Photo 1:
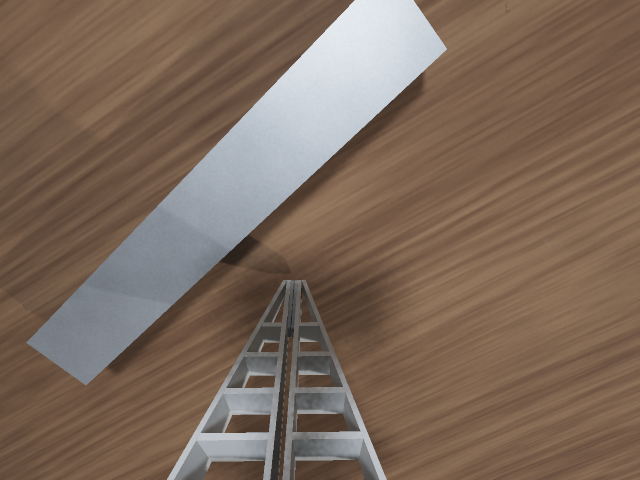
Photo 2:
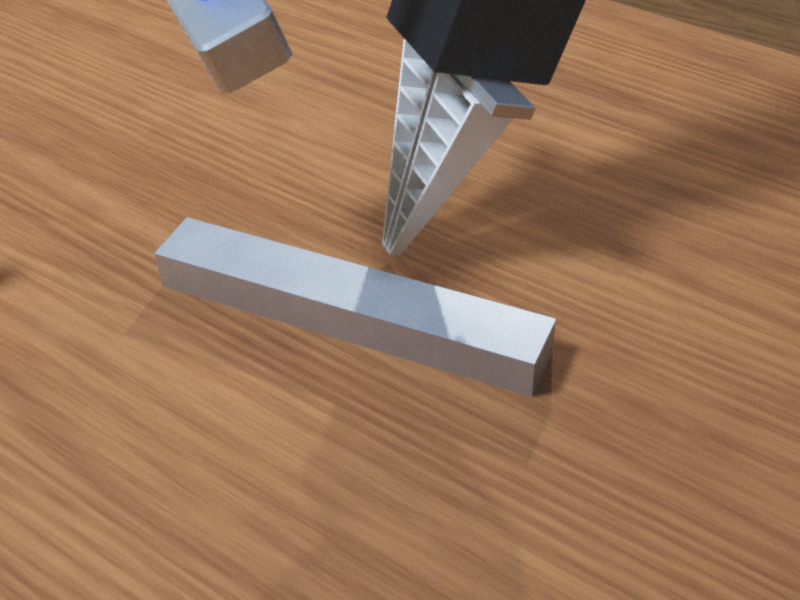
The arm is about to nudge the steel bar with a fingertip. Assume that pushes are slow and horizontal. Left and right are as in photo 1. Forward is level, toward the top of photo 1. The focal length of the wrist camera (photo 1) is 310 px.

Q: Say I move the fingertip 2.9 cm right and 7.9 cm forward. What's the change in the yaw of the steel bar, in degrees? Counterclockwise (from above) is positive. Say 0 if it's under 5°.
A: 7

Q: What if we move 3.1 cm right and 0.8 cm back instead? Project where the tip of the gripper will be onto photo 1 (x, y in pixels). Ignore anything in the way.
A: (368, 300)

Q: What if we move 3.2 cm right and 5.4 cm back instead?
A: (365, 389)
